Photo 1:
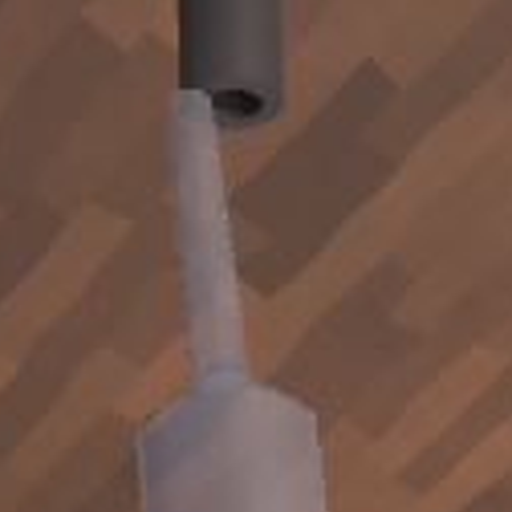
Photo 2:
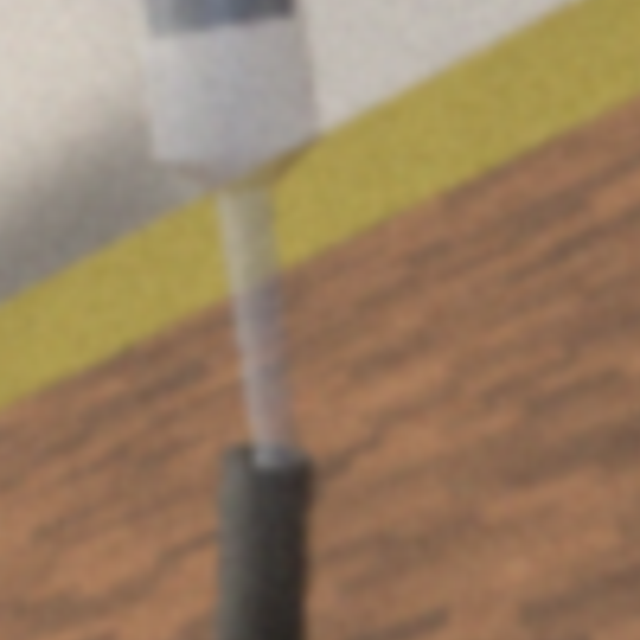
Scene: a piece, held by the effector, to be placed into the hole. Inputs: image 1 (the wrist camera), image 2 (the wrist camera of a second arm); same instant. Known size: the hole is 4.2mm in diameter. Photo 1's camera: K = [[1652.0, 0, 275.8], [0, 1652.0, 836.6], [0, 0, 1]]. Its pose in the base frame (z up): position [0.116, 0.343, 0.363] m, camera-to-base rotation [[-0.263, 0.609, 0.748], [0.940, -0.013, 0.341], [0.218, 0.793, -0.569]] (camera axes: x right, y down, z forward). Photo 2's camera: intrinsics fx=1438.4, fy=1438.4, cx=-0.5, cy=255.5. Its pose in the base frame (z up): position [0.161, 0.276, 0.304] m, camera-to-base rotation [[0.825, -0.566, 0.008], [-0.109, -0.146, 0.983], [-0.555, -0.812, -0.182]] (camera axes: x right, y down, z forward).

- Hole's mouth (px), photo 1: (232, 104)
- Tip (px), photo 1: (187, 103)
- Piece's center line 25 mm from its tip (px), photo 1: (228, 455)
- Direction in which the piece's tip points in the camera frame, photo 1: [-0.11, -0.98, 0.18]
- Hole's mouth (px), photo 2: (266, 454)
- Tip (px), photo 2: (279, 460)
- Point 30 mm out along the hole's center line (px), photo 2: (280, 54)
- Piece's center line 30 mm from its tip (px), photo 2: (226, 54)
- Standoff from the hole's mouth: 0 mm
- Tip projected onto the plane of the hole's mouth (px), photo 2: (278, 465)
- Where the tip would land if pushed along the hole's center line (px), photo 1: (187, 98)
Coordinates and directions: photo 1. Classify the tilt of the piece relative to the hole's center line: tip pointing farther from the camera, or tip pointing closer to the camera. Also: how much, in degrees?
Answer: Farther, 8 deg
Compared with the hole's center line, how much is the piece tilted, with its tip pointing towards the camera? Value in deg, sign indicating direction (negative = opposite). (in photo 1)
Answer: -8
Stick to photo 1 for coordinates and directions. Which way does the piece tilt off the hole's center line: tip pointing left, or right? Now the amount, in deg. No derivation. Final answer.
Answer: Left, 4 deg
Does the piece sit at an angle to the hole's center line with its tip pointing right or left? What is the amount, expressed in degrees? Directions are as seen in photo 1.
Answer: Left, 4 deg
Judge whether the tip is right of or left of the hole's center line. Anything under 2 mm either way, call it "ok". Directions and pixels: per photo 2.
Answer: ok
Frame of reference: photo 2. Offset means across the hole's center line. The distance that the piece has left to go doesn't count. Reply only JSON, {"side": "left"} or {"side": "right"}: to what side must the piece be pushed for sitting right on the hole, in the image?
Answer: {"side": "left"}
